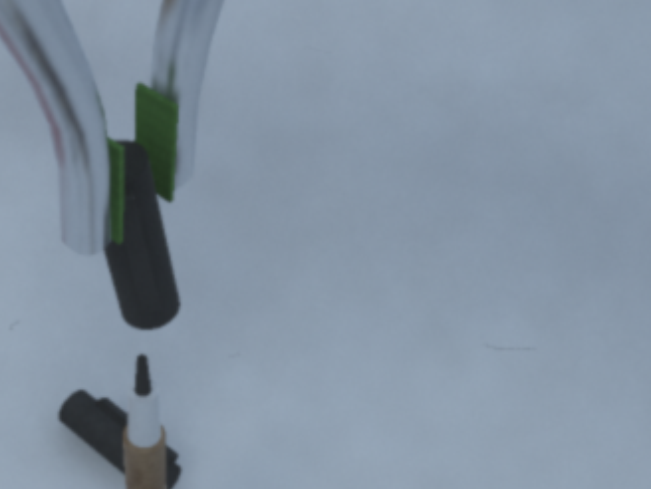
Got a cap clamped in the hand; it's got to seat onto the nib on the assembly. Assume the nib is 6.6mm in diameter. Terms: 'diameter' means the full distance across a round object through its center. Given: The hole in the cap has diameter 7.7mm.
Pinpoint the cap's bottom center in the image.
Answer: x=150, y=307
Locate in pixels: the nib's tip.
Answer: x=142, y=358
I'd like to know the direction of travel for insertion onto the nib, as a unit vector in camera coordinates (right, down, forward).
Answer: [0.04, 0.68, 0.74]
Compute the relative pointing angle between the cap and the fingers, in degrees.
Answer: 11
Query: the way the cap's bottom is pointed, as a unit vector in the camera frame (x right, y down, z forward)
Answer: [0.19, 0.67, 0.72]
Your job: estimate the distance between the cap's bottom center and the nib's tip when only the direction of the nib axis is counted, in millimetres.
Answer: 10
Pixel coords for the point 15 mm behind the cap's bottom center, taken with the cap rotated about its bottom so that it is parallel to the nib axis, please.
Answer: x=149, y=250
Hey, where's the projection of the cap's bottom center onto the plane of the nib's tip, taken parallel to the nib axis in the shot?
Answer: x=151, y=342
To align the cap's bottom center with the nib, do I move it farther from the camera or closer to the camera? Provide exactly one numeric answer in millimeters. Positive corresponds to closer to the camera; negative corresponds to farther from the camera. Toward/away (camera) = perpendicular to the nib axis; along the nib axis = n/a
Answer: 4
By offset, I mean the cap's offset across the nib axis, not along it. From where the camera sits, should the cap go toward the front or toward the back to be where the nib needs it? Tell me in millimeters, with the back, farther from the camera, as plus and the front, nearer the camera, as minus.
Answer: -4 mm
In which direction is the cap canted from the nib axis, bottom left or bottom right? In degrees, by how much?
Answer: 8 degrees right
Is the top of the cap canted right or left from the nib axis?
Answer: left
